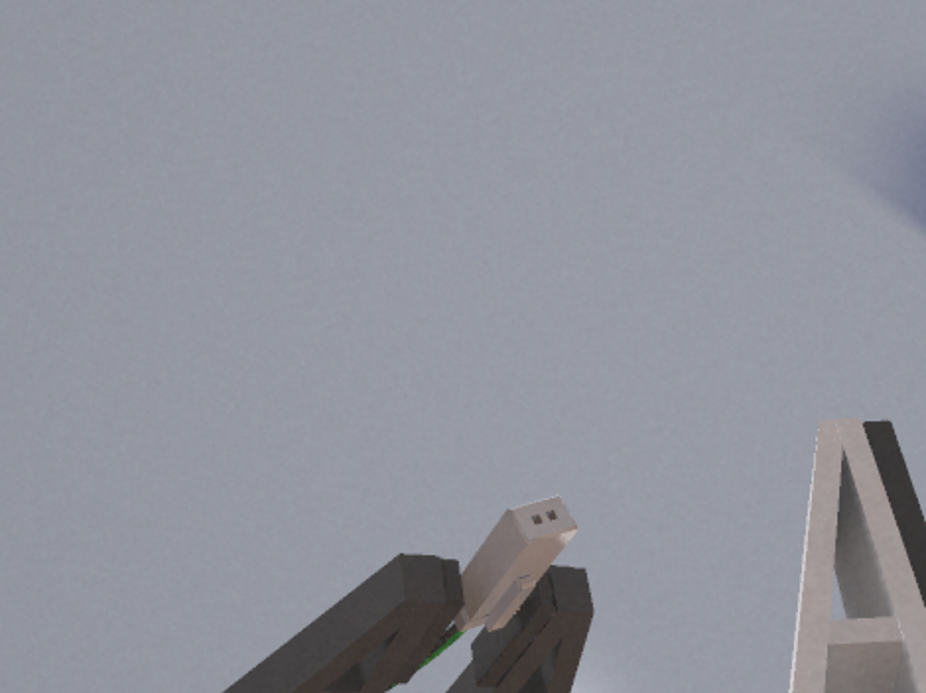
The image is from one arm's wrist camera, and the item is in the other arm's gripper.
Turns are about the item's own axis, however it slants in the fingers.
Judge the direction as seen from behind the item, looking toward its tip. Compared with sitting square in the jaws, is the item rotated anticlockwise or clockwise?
clockwise
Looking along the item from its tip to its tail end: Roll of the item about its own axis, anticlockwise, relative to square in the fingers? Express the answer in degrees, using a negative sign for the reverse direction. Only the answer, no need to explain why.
22
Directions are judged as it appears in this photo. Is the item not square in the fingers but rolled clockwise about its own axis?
no
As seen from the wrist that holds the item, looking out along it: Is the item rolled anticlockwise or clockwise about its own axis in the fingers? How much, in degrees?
22° clockwise
